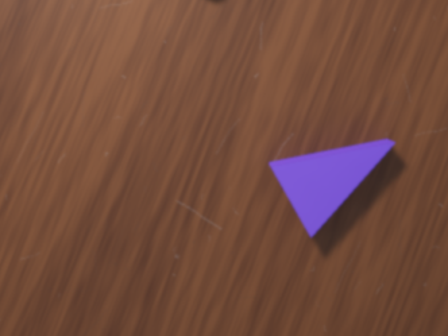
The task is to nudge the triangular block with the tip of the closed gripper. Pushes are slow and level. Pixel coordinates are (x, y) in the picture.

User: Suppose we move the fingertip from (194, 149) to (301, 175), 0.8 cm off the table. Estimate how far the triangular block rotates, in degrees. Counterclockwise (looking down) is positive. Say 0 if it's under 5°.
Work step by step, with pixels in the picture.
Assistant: In the picture, it goes mostly right.
The center of mass is at (323, 179).
The push's line passes through the center of mass.
Pushing right, through the center of mass, slides it with almost no turn.
Answer: 0
